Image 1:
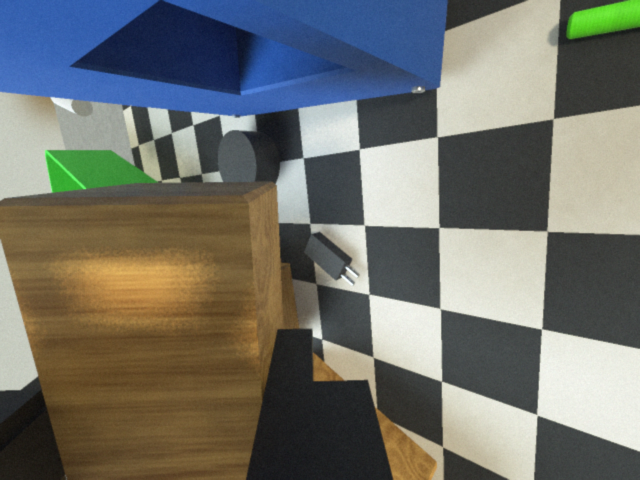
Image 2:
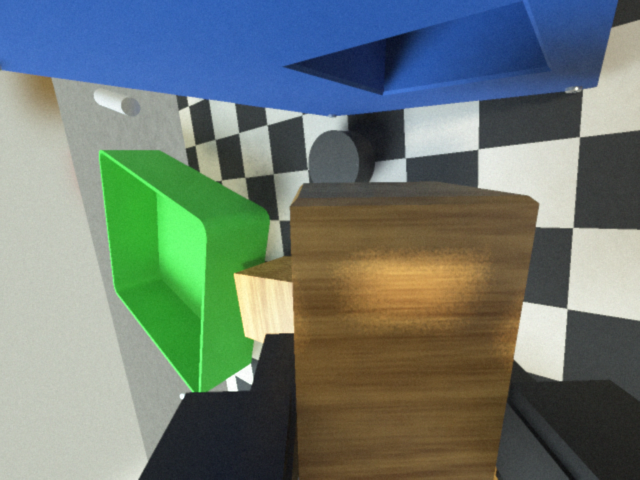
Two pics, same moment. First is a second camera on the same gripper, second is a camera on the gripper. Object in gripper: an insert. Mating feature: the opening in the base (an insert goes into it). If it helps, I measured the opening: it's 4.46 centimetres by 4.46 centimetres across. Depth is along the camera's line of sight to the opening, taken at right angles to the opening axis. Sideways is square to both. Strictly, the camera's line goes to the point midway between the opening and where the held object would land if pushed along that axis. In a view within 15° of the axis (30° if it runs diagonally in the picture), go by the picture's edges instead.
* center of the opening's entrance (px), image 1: (218, 68)
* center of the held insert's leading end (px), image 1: (175, 187)
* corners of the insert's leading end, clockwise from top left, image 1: (4, 198), (137, 182), (272, 181), (242, 195)
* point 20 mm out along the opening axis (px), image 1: (226, 156)
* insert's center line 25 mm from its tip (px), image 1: (188, 289)
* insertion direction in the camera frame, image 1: [-0.01, -0.96, -0.27]
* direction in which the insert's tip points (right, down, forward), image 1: [-0.01, -0.97, -0.24]
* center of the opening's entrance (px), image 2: (422, 68)
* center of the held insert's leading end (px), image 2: (386, 187)
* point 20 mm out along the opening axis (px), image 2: (416, 156)
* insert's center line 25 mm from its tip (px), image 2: (382, 289)
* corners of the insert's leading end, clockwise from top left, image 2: (303, 182), (436, 181), (528, 195), (297, 198)
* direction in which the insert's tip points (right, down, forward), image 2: [-0.01, -0.97, -0.24]
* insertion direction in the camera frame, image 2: [-0.01, -0.96, -0.27]
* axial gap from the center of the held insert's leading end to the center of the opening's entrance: 26.6 mm
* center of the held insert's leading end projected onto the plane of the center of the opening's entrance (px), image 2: (392, 56)
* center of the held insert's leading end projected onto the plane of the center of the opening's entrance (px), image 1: (157, 56)
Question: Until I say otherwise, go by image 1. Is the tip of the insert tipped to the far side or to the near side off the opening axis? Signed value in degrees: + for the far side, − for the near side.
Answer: 1
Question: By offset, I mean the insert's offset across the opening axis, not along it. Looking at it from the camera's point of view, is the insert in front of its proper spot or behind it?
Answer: front
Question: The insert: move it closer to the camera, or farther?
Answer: Farther
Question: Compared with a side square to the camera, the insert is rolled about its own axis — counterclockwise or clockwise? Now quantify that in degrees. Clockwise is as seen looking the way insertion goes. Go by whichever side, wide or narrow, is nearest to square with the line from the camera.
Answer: 24° counterclockwise
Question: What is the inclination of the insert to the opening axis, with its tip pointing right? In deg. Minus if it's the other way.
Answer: 1
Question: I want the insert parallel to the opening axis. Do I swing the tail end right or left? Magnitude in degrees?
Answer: 1° right
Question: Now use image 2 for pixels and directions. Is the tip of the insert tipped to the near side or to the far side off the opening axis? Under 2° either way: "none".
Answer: none
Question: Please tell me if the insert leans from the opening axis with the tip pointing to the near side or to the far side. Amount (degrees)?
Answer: 1° to the far side
